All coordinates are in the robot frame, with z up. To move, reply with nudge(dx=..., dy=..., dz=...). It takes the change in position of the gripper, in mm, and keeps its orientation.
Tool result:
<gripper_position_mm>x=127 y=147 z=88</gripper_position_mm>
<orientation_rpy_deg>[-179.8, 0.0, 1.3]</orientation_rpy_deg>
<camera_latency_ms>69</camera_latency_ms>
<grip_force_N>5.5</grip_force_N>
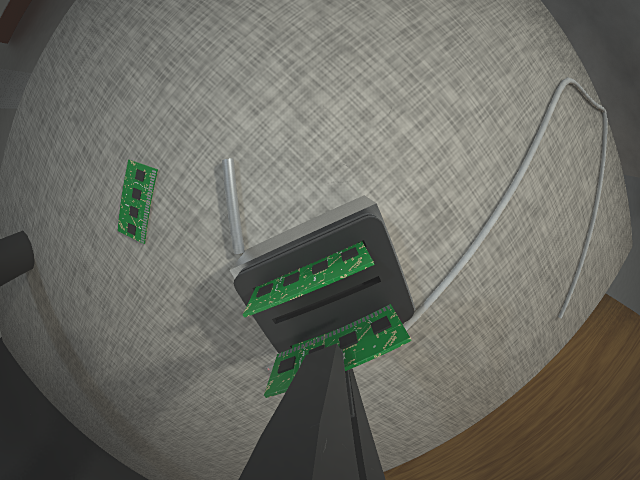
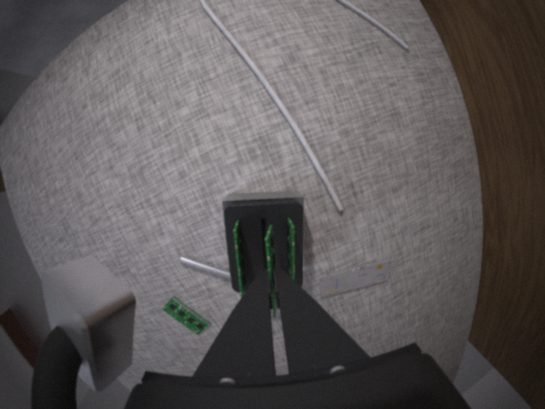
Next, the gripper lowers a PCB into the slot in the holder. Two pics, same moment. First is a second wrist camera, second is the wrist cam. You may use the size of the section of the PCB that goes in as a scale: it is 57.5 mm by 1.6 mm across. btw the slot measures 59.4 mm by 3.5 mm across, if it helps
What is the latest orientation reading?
[-179.8, 0.0, 1.3]
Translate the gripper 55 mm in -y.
nudge(dx=0, dy=-55, dz=0)
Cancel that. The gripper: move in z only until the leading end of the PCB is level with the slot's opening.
nudge(dx=0, dy=0, dz=-18)
